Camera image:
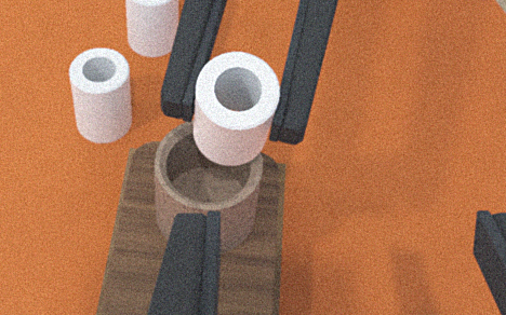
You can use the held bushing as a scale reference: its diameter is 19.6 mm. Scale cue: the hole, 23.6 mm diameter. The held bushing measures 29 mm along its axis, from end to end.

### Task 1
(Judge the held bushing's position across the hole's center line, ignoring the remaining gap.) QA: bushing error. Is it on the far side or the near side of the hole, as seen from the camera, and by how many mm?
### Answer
Far side, 2 mm
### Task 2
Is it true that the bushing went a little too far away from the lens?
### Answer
Yes
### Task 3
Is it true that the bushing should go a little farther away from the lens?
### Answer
No
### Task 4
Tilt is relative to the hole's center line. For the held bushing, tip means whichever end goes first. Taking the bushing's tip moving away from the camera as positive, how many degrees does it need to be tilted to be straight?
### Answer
-16°
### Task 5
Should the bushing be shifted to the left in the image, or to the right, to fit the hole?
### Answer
It should be shifted to the left.
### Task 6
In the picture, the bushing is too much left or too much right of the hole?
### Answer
Too much right
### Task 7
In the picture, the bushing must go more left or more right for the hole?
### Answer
More left
